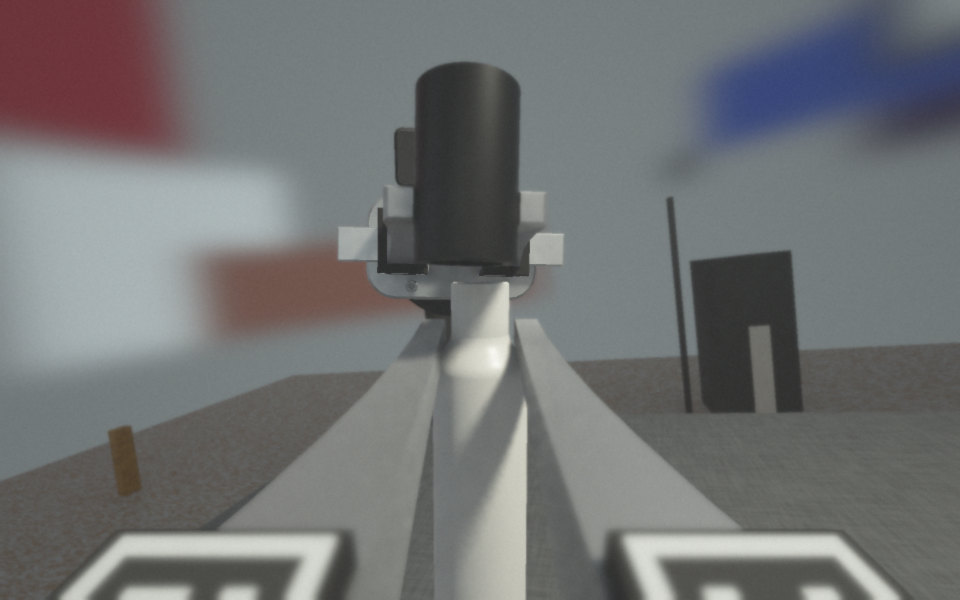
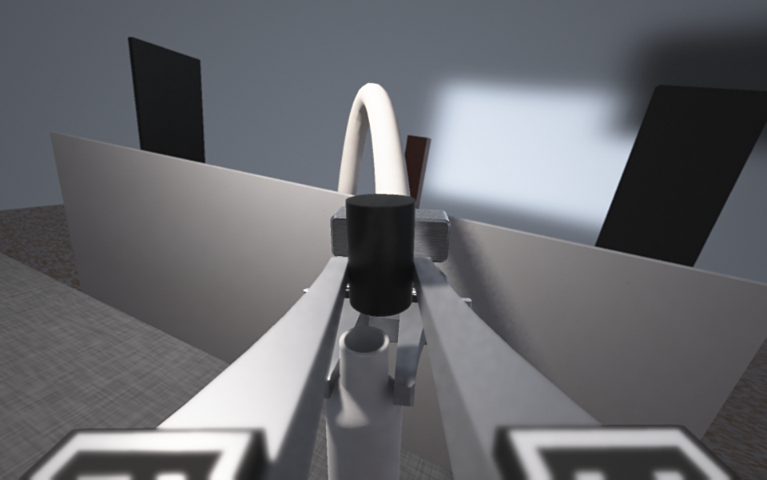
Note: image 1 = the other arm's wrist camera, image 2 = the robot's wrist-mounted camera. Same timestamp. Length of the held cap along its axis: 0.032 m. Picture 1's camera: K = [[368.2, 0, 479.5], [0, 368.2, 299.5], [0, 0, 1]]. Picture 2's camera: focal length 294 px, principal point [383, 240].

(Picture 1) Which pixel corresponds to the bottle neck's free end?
[480, 282]

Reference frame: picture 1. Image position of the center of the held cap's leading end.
[465, 263]

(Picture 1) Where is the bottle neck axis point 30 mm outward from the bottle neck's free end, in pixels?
[480, 150]

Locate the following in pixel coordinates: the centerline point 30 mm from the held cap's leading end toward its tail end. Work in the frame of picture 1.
[468, 103]

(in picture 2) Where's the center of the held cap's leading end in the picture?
[380, 299]

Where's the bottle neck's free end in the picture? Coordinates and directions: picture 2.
[364, 339]

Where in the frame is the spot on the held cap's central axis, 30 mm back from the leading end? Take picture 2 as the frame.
[380, 205]

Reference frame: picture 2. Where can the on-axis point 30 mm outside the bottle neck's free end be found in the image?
[364, 231]

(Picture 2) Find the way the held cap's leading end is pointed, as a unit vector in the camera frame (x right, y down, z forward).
[0.00, 0.95, 0.32]

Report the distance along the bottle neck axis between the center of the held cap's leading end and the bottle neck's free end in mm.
3.8 mm

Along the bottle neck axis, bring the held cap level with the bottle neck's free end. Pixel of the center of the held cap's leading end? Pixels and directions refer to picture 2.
[380, 310]

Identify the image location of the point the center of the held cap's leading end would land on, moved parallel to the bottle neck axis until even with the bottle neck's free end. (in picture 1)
[465, 283]

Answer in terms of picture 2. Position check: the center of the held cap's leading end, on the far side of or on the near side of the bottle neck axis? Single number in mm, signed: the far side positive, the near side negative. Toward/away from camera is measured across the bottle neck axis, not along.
15.1

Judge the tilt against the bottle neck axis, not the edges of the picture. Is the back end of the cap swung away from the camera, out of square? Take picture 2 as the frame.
No

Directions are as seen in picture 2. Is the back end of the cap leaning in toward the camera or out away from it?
toward

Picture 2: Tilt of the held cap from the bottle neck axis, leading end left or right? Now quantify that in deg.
right, 1 degree

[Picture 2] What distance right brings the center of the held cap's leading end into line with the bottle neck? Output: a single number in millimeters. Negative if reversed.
-4.6

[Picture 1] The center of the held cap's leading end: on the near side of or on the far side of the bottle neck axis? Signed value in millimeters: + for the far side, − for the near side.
-15.5
